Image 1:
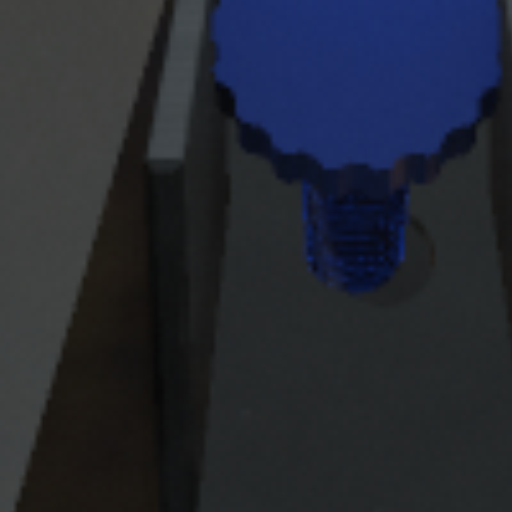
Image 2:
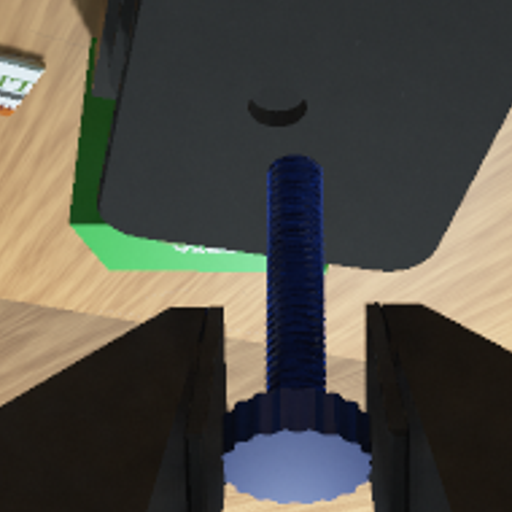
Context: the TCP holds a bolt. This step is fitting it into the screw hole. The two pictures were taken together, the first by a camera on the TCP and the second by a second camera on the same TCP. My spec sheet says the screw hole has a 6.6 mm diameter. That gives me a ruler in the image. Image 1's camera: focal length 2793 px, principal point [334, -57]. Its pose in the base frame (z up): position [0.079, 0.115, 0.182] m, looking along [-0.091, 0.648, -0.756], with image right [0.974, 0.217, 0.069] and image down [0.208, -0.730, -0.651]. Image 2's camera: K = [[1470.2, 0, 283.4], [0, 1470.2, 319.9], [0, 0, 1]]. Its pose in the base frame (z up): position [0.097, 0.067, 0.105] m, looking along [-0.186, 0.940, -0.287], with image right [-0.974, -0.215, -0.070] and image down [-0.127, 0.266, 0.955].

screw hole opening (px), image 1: [383, 256]
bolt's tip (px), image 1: [354, 247]
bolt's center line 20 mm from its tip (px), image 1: [356, 136]
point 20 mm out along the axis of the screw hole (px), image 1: [387, 154]
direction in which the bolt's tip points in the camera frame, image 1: [0.00, 0.39, 0.92]
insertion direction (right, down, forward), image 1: [0.00, 0.39, 0.92]
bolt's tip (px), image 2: [294, 171]
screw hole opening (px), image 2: [277, 107]
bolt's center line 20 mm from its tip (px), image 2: [295, 327]
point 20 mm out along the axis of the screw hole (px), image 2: [277, 249]
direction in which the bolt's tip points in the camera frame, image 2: [0.00, -0.83, 0.56]
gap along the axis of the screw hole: 12.0 mm
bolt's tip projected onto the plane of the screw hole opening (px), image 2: [294, 88]
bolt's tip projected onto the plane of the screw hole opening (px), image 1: [353, 302]
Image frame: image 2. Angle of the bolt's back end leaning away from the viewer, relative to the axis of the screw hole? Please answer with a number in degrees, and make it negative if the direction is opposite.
0
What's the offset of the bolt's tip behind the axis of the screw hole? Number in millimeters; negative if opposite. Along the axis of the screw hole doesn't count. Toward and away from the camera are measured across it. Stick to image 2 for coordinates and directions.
-3.1
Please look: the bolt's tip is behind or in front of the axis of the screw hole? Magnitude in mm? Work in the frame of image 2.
3.1 mm in front
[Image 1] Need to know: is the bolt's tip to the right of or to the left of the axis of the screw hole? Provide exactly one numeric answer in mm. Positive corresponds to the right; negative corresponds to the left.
-1.8
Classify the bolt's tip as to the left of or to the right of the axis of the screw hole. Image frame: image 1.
left
